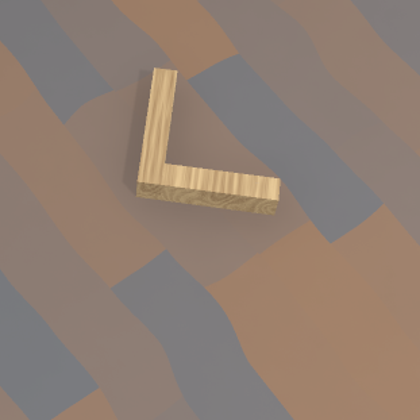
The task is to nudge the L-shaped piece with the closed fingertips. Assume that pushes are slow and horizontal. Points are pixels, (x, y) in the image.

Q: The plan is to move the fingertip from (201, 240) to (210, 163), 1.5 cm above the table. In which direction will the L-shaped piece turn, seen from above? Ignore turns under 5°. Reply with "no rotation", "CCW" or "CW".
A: CCW
